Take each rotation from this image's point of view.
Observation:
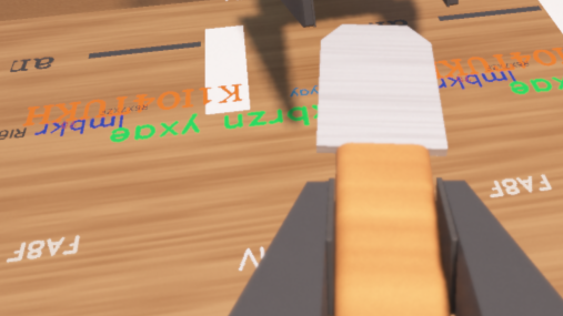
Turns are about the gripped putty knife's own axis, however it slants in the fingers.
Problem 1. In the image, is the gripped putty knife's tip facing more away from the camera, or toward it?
away
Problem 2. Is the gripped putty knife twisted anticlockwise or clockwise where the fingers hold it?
clockwise
